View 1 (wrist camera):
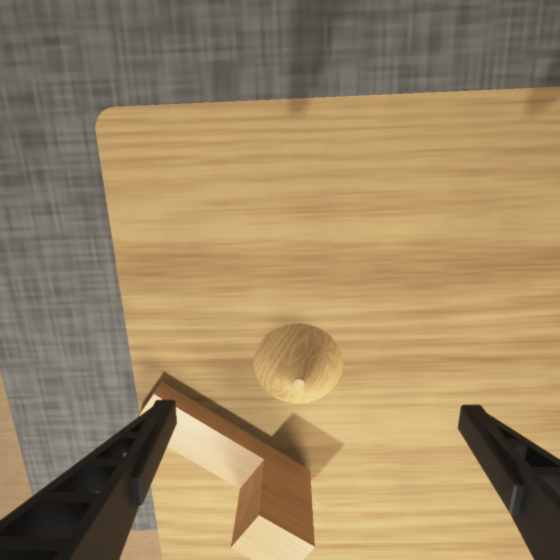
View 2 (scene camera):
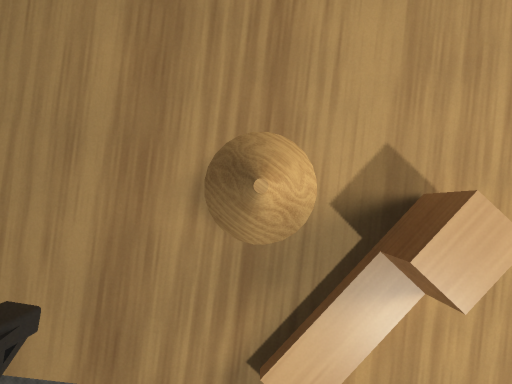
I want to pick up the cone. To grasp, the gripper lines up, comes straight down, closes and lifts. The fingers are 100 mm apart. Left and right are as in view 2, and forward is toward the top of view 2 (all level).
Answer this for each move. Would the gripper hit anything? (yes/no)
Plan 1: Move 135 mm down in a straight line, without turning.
no
